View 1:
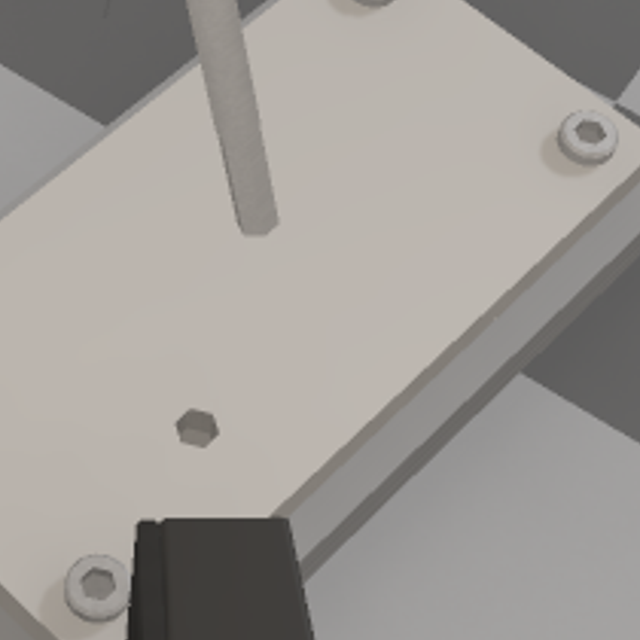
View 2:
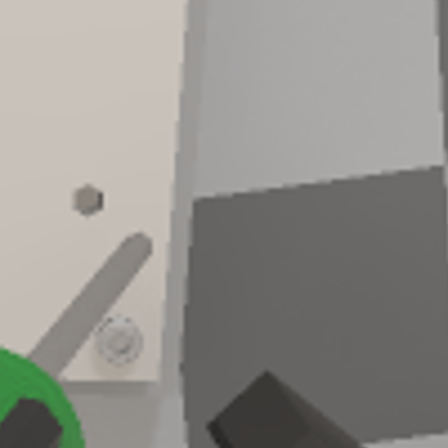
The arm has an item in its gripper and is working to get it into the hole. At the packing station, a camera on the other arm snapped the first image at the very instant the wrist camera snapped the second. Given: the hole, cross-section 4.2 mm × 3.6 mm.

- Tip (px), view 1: (258, 225)
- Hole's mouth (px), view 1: (197, 428)
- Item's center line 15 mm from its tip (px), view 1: (226, 70)
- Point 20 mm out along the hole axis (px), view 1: (216, 315)
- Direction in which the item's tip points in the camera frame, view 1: [0.22, 0.67, 0.70]
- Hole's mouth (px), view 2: (87, 200)
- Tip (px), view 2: (139, 245)
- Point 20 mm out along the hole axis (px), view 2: (112, 238)
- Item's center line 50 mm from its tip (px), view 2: (35, 375)
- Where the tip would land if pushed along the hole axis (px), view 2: (96, 184)
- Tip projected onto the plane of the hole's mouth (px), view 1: (220, 420)

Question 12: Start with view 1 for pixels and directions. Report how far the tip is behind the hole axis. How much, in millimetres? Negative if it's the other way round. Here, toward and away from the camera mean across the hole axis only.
1.2

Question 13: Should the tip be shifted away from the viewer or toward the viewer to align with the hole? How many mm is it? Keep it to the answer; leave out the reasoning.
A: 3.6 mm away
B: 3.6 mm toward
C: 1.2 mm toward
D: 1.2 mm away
C

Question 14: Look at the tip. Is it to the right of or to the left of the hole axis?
Right

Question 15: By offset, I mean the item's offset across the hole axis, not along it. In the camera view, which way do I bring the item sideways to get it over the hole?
To the left

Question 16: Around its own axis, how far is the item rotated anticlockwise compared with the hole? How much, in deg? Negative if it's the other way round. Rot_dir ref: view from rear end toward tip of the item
2.0

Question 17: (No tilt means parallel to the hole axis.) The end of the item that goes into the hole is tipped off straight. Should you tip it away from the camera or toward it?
away

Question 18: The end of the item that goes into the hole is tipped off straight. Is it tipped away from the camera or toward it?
toward

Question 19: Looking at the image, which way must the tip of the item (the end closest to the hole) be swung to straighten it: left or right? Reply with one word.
left

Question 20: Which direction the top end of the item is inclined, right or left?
It is inclined to the left.

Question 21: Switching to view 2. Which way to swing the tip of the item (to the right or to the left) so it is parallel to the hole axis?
Left

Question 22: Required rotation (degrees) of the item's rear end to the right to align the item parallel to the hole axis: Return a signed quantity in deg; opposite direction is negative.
19.5

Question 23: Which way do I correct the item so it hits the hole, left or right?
left

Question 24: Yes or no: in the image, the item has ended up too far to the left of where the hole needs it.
No
